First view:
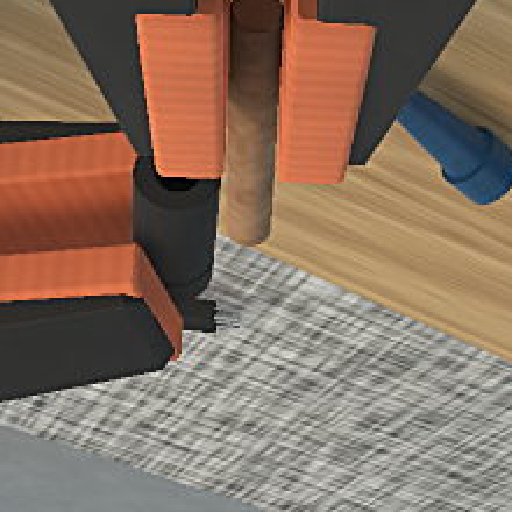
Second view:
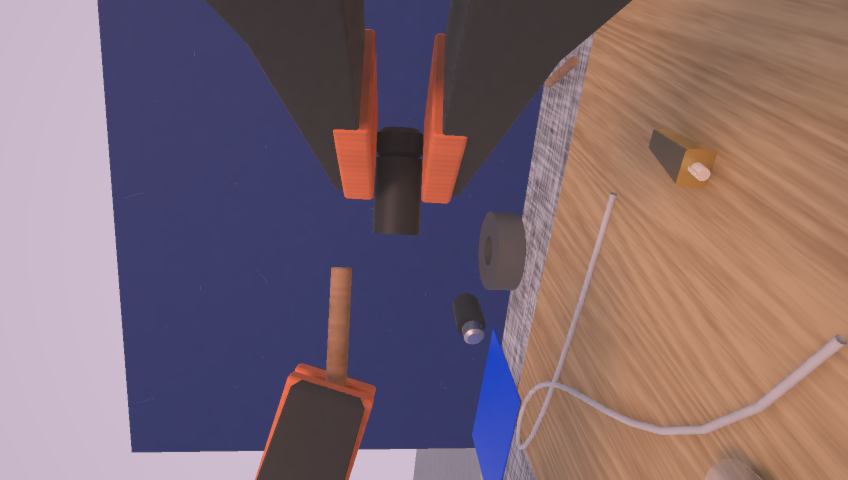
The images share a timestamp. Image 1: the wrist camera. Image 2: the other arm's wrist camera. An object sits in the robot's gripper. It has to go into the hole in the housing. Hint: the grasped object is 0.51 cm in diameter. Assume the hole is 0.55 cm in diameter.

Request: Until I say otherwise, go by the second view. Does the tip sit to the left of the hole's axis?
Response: yes
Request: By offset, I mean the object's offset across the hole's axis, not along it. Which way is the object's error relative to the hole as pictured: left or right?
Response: Left
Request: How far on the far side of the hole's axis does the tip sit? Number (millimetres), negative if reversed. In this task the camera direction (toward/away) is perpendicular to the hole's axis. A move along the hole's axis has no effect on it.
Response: 9.1
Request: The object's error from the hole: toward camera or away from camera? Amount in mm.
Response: Away from camera, 9.1 mm.
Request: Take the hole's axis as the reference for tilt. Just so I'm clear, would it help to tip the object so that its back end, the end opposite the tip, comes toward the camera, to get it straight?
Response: No
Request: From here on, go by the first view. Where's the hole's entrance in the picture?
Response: (177, 173)
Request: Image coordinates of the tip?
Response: (248, 228)
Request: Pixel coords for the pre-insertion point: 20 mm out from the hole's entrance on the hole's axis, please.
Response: (182, 71)
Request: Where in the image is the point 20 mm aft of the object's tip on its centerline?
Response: (252, 124)
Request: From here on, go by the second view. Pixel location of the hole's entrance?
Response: (395, 233)
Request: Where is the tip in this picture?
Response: (341, 267)
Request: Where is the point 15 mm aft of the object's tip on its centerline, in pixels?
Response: (338, 329)
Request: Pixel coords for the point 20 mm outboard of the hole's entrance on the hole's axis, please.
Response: (392, 320)
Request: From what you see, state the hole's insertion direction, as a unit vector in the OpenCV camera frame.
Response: [0.05, -1.00, -0.03]
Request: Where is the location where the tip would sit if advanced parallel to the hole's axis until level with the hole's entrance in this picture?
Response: (343, 230)
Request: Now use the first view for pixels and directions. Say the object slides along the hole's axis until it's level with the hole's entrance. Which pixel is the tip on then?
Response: (243, 269)
